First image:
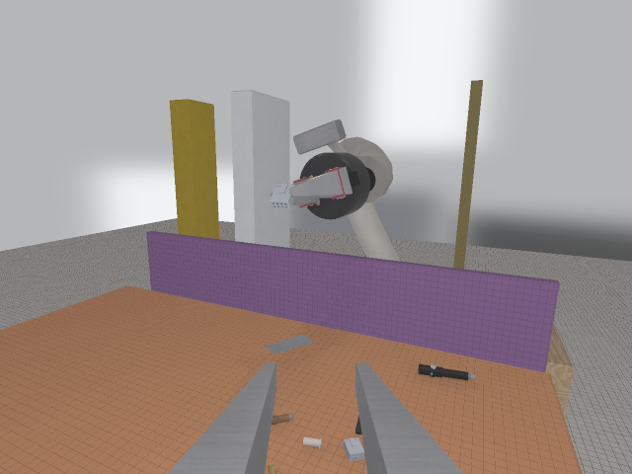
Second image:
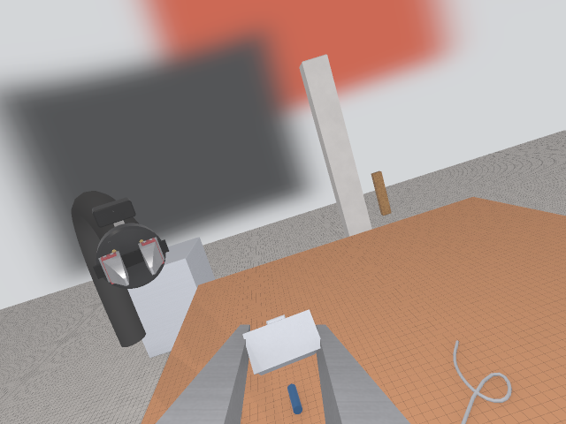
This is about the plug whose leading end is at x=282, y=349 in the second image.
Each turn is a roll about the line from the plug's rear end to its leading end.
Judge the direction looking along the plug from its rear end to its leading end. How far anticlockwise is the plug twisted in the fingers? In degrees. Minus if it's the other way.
20
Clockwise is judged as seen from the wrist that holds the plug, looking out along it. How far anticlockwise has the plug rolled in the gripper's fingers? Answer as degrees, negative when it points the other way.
20
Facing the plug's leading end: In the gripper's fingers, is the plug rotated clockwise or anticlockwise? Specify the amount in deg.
clockwise, 20°
